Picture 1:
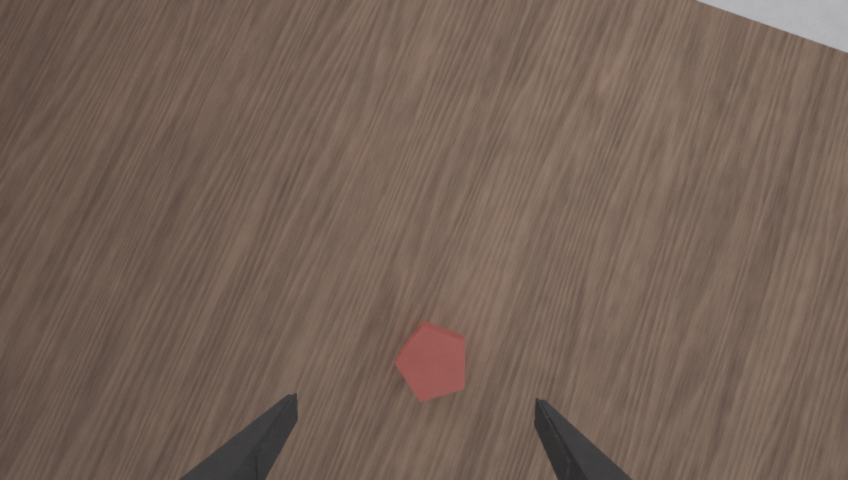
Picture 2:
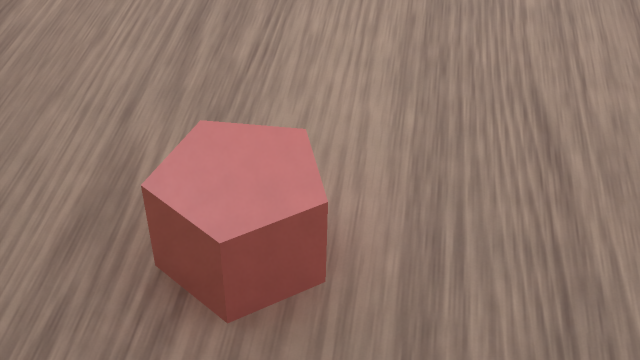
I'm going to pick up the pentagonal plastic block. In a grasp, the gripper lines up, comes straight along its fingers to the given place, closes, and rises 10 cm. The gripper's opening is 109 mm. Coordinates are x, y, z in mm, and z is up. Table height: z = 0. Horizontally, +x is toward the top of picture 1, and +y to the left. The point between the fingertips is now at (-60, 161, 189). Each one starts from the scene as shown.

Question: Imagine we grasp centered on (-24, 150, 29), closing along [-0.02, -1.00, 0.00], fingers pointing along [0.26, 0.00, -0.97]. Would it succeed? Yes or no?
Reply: No

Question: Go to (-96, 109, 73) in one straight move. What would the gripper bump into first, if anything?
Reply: Nothing

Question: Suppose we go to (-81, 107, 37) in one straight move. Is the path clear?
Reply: No.

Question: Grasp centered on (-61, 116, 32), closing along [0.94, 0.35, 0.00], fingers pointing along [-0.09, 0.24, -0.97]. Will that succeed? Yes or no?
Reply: No

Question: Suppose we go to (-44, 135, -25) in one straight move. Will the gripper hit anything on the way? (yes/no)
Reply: yes

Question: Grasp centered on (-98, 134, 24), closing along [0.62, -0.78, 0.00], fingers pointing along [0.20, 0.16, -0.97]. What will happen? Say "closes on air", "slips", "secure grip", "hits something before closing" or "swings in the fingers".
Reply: slips
